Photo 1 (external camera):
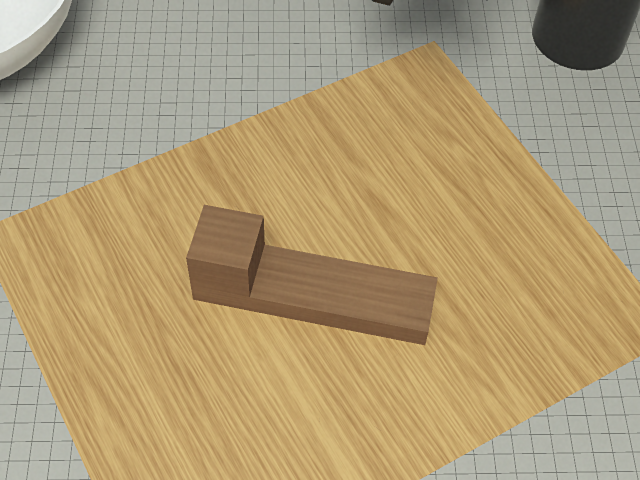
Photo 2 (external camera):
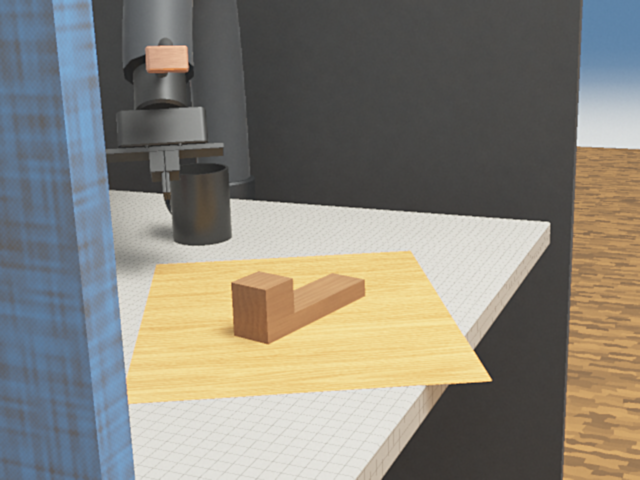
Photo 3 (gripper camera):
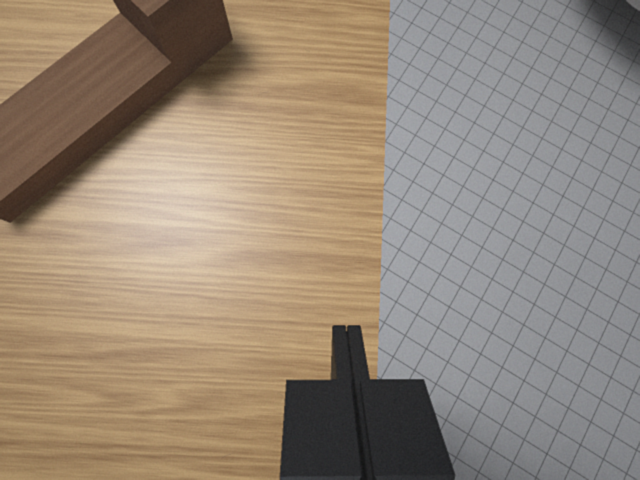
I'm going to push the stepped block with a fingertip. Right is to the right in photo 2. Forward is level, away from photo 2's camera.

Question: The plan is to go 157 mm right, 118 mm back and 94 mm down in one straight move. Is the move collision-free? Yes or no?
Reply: No
